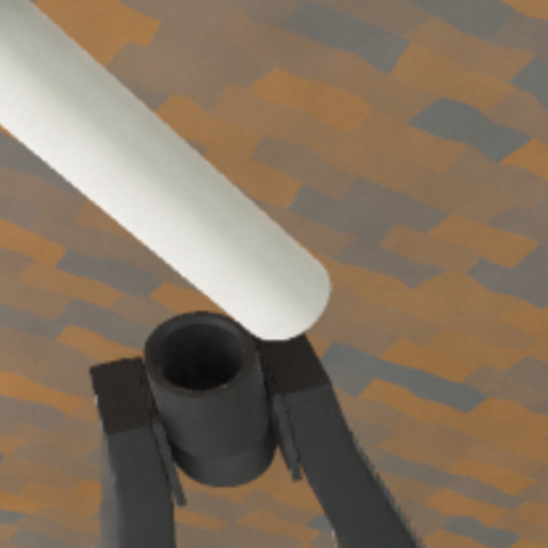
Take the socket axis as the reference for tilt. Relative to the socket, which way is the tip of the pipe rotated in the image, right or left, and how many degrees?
Right, 26 degrees
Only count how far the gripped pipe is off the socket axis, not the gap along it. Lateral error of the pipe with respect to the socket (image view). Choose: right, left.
Right
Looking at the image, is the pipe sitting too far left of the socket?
No
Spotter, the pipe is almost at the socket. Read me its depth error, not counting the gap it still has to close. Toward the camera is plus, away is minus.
+13.3 mm
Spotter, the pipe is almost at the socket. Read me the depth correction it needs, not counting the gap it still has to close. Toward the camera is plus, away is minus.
-13.3 mm
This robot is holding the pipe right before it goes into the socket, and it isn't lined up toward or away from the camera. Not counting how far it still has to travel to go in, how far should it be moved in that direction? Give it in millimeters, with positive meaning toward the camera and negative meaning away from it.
-13.3 mm
